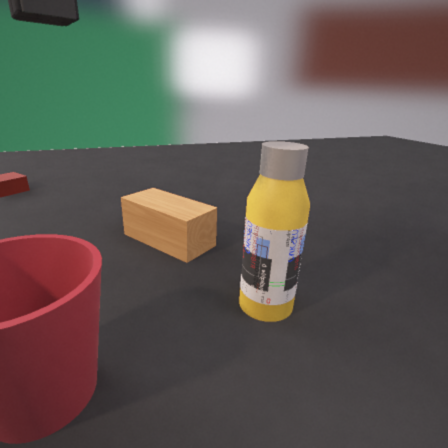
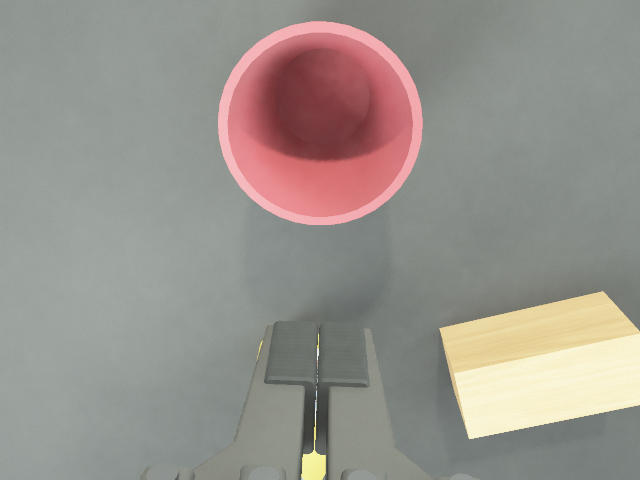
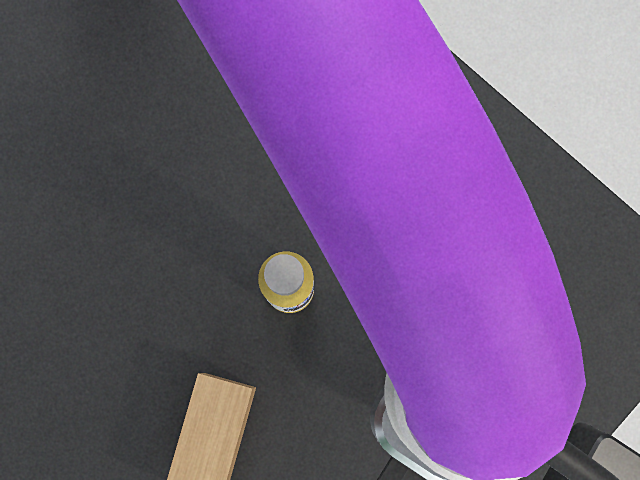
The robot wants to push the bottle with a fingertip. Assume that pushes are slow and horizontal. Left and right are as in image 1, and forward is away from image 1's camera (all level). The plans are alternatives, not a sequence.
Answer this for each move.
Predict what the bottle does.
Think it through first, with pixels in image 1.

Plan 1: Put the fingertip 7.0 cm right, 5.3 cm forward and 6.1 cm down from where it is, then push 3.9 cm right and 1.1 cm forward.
Center of mass: (273, 242)
Path: (227, 162) to (288, 160)
The push is 11.0 cm up, and the edge of the base is 2.1 cm past the center of mass.
Tipping takes table friction over about 0.2, and most tables have more.
Answer: It starts to tip over.

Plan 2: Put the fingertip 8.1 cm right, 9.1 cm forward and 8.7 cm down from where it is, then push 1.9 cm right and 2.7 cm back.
Center of mass: (273, 242)
Path: (240, 184) to (270, 197)
The push is 8.4 cm up, and the edge of the base is 2.1 cm past the center of mass.
Tipping takes table friction over about 0.2, and most tables have more.
Answer: It starts to tip over.
